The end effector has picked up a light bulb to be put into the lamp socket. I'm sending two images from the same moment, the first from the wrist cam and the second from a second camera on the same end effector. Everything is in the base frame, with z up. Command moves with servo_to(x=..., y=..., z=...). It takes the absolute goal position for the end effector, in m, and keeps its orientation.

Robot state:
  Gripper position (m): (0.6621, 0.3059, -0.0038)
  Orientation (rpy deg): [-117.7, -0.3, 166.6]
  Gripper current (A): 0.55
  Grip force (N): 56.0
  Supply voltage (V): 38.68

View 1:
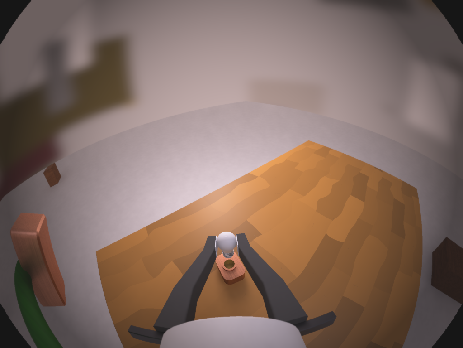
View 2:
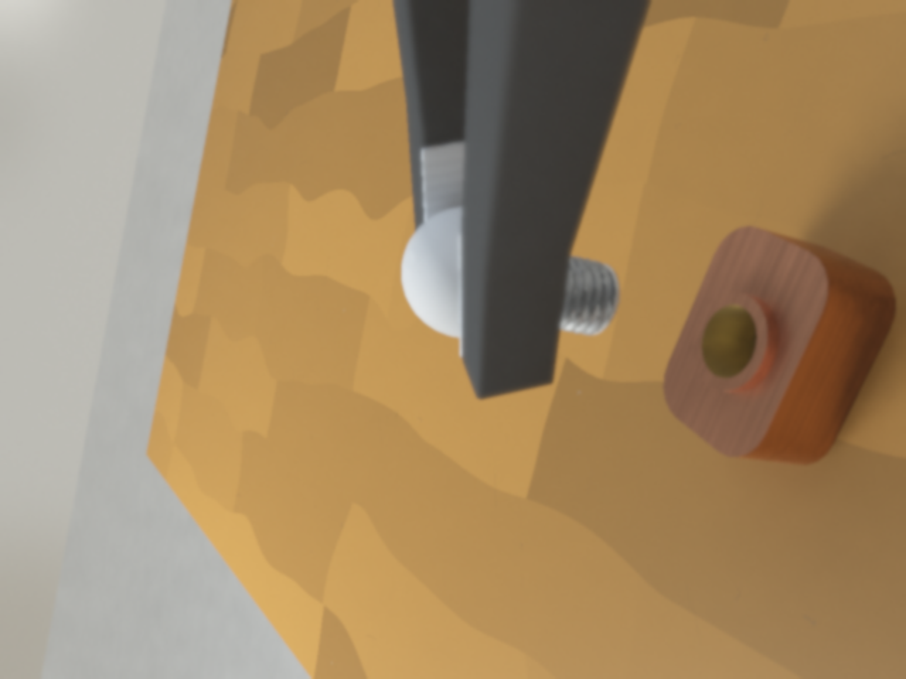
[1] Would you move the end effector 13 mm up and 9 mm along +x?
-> servo_to(x=0.6711, y=0.3059, z=0.0092)
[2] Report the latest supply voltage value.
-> 38.68 V
